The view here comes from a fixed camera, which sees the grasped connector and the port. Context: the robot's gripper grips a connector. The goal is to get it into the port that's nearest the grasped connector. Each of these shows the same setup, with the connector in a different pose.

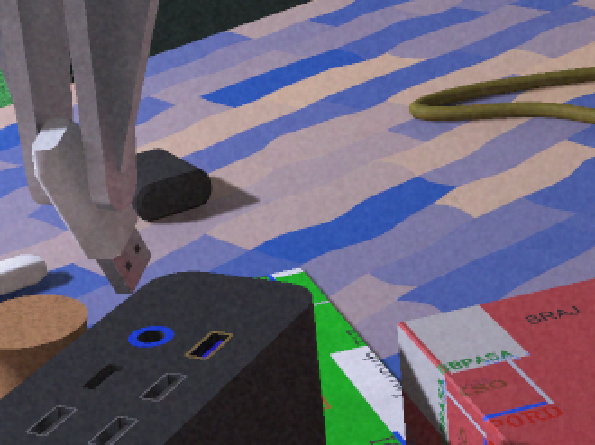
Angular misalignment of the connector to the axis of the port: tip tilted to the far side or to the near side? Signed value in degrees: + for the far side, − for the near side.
17

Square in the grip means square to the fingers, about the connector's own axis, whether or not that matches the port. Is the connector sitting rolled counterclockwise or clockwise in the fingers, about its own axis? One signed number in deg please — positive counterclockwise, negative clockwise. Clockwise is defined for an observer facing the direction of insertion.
1

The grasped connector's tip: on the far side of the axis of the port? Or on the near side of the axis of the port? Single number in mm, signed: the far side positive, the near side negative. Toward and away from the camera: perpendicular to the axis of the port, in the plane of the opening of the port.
-3.8

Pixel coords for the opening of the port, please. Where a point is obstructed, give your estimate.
(163,386)

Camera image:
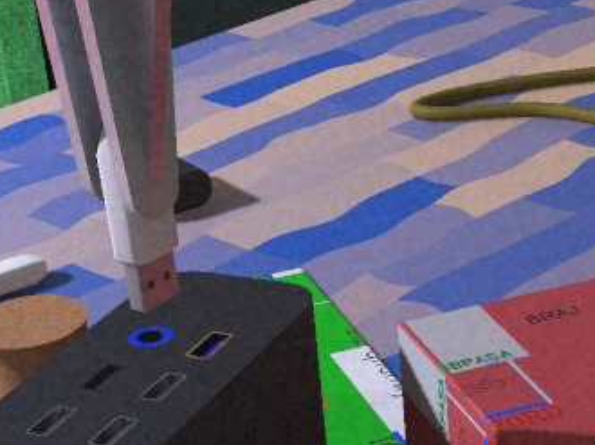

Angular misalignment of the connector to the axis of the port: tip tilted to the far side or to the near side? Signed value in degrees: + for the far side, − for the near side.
-1

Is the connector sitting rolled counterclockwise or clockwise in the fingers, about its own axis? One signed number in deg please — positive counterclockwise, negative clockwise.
12

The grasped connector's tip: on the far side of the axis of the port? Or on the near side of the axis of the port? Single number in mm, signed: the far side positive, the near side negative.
-4.0

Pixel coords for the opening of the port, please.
(163,386)

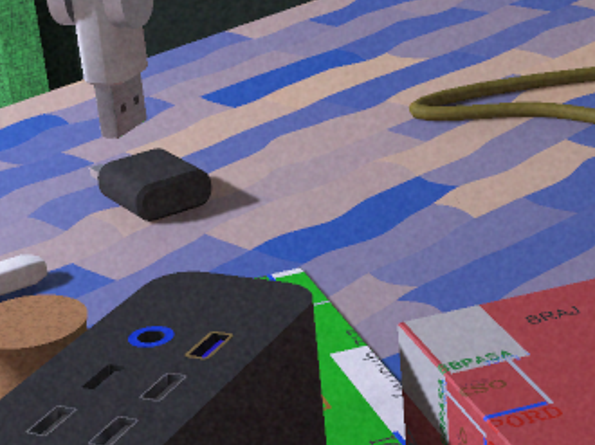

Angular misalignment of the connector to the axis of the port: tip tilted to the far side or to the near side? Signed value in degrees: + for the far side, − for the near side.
0

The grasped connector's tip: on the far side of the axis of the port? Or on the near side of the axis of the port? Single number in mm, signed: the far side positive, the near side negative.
0.0

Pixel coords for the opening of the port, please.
(163,386)

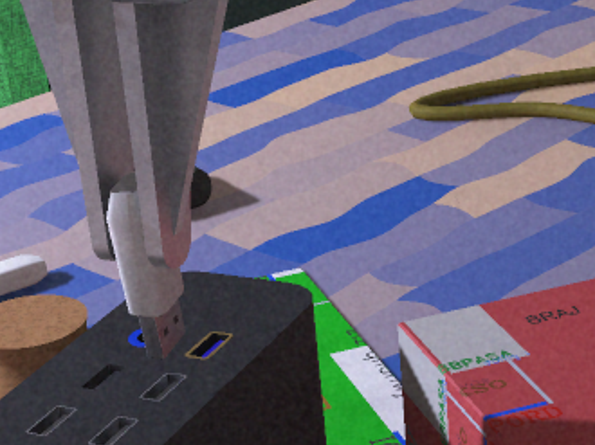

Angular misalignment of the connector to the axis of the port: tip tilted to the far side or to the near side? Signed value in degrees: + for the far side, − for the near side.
5

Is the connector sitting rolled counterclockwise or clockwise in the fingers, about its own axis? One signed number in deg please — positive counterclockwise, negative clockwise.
4

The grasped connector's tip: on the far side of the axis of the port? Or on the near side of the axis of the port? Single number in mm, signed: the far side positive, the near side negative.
3.5

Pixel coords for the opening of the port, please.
(163,386)

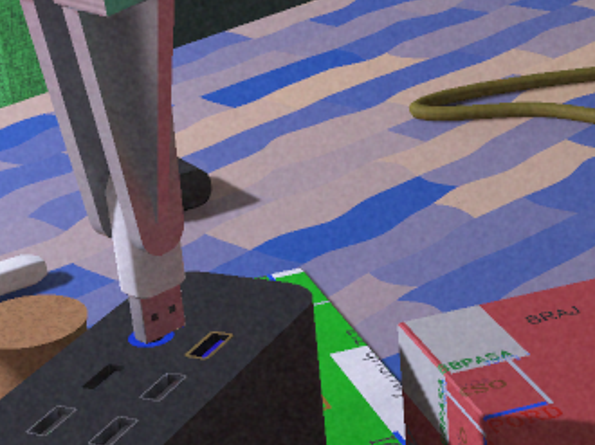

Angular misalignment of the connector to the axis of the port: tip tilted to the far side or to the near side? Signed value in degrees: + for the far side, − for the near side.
0

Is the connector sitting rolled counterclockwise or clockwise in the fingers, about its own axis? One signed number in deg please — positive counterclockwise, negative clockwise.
0

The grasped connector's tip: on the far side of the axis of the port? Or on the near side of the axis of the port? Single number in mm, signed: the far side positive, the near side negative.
1.7

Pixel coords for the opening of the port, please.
(163,386)

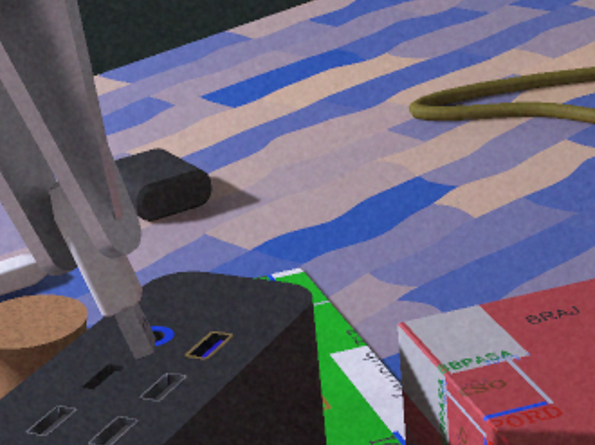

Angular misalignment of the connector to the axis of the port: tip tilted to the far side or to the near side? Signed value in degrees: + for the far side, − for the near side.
-12

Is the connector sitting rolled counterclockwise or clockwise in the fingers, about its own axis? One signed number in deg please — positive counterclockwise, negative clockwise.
32

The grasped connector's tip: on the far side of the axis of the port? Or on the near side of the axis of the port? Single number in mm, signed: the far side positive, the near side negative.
-4.3

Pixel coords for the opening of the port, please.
(163,386)

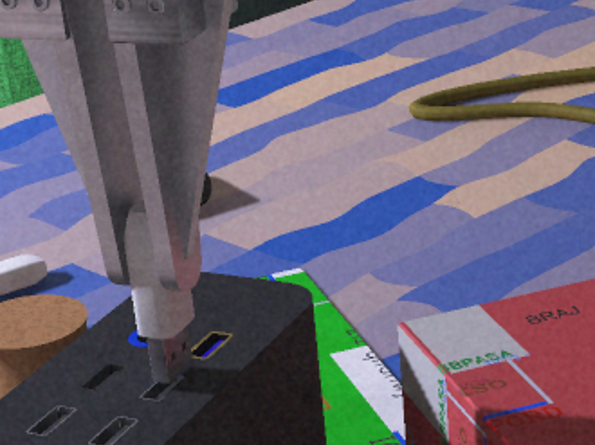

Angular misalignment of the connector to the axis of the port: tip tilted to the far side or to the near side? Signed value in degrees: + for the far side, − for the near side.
0

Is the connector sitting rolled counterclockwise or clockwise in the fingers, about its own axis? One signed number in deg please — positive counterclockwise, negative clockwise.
0

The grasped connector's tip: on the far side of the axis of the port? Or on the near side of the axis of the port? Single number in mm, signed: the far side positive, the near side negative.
3.6

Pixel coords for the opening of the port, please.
(163,386)

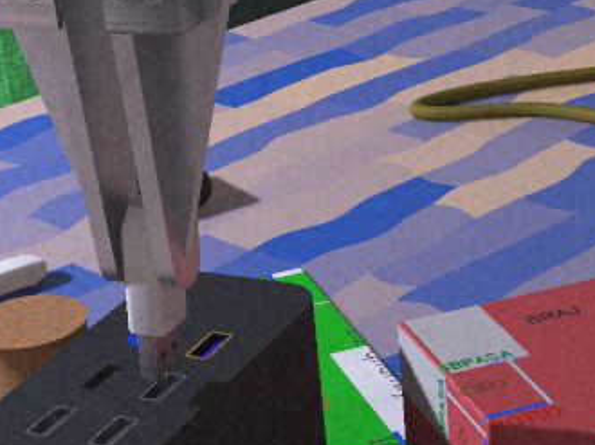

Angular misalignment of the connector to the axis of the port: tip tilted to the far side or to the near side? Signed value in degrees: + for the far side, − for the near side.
2

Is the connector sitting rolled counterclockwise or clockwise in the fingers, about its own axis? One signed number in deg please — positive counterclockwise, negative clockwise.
0

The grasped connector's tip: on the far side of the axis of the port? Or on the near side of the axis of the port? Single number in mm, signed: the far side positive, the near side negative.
-1.8

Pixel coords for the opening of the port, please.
(163,386)
